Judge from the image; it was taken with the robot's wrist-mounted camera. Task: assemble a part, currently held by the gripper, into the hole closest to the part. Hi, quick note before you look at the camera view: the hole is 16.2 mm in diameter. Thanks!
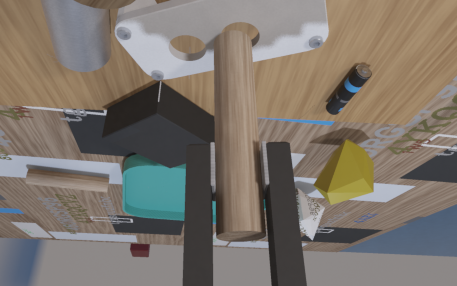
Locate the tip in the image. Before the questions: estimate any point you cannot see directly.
(232, 44)

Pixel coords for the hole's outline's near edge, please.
(240, 22)

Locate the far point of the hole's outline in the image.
(239, 50)

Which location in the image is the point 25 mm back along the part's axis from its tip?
(234, 93)

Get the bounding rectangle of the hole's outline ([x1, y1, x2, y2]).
[220, 22, 259, 50]

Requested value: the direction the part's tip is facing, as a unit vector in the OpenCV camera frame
[-0.03, -0.89, 0.46]

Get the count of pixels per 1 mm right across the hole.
2.4

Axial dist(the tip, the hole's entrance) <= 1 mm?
Yes

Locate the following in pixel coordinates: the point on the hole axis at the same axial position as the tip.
(240, 37)

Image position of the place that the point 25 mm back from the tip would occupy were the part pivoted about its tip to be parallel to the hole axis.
(232, 93)

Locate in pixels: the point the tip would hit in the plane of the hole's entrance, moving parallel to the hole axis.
(232, 43)

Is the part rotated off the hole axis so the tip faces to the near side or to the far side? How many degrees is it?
0°

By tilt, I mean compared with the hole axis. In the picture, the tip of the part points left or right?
left

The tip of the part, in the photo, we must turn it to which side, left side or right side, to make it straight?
right

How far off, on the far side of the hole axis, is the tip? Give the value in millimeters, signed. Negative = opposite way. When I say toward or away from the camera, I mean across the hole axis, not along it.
3.8

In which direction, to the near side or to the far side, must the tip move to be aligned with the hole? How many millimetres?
3.8 mm to the near side
